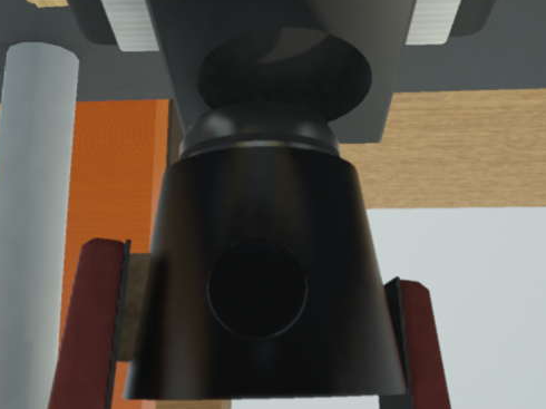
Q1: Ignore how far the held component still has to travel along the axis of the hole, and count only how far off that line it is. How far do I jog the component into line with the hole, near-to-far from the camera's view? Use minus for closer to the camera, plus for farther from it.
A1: -7.4 mm
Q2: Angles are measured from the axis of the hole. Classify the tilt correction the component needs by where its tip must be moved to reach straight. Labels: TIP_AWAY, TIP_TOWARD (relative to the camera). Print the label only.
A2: TIP_AWAY
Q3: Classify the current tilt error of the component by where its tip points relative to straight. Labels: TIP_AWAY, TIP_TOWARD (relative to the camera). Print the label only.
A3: TIP_TOWARD
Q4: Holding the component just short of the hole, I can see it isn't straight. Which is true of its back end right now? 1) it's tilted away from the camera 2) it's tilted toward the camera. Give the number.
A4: 1
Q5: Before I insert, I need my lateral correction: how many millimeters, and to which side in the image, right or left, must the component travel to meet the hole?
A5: 4.4 mm, right
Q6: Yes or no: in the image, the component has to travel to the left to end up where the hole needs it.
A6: No
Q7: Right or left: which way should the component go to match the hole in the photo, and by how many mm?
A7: Right, 4.4 mm
